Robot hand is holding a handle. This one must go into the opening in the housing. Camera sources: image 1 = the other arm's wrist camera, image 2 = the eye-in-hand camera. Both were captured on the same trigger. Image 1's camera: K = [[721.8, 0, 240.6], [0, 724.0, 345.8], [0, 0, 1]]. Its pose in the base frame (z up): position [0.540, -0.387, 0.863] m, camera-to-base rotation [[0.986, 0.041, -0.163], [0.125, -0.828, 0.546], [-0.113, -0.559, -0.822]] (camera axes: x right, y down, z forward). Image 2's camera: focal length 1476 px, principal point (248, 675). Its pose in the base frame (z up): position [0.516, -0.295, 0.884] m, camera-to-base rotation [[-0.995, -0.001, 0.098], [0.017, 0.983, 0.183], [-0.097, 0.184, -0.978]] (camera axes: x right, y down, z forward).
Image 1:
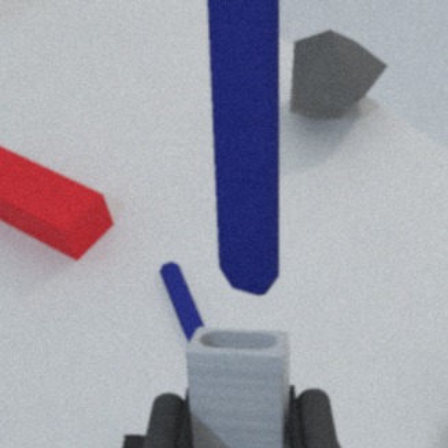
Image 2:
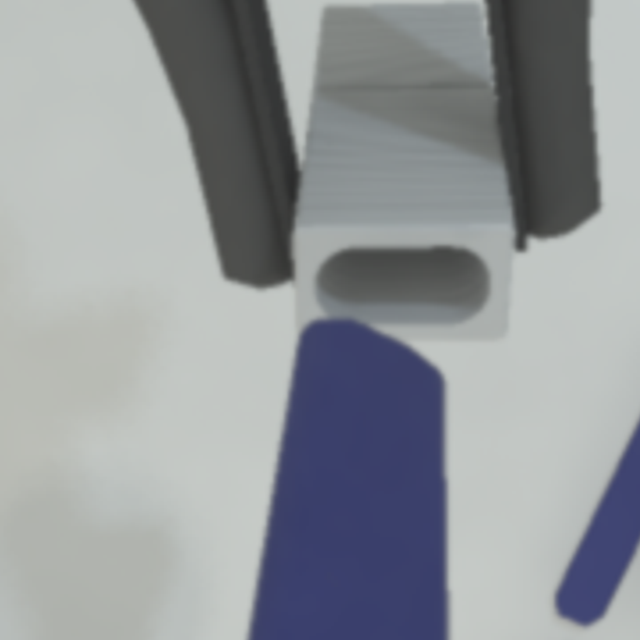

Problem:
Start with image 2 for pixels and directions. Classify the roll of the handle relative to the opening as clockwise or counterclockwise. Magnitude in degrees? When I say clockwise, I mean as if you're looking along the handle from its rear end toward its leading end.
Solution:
clockwise, 26 deg
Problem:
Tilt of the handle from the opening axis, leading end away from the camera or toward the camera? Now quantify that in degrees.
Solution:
away, 3 deg
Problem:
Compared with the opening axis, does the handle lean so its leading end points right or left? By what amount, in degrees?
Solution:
right, 1 deg
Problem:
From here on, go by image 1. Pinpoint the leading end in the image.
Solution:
(248, 289)
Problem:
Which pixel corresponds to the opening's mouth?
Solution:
(238, 340)
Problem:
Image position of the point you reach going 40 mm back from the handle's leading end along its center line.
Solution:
(244, 76)
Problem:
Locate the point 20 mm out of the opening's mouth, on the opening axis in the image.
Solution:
(234, 246)
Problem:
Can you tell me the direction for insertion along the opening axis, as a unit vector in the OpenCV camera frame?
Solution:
[0.04, 0.90, 0.44]
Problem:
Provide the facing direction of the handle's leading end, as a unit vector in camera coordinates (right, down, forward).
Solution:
[0.03, 0.87, 0.49]
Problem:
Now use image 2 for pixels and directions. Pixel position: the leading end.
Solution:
(373, 345)
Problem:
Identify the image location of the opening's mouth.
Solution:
(402, 286)
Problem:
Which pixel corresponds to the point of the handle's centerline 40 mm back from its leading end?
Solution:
(353, 607)
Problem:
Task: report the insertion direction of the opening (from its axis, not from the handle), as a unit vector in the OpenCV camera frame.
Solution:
[0.08, -0.65, 0.76]
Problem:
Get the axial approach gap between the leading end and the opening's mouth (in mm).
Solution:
11.2 mm
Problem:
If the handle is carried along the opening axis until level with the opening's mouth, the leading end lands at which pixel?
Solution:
(374, 288)
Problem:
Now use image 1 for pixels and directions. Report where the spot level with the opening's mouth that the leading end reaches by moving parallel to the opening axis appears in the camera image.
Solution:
(250, 340)
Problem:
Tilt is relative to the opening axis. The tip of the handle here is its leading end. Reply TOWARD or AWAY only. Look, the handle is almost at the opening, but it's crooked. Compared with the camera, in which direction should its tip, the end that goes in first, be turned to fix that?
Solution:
TOWARD
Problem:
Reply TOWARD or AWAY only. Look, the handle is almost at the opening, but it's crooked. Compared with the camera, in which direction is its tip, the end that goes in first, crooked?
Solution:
AWAY
